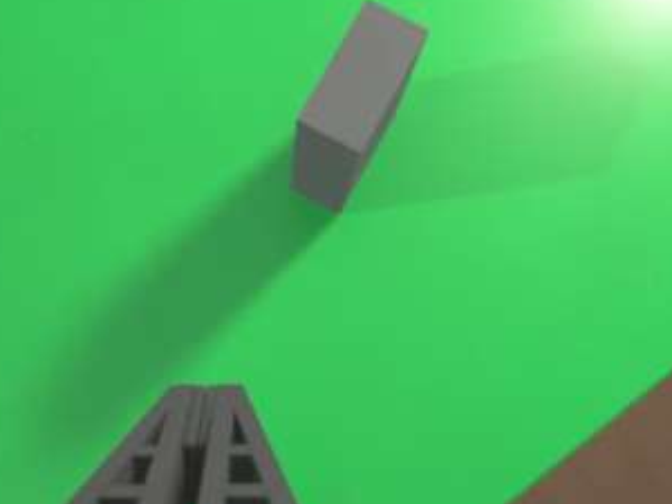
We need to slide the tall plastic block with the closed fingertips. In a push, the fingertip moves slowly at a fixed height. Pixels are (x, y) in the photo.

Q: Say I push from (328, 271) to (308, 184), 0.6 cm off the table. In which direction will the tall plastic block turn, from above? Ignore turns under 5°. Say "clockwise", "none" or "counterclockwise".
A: clockwise
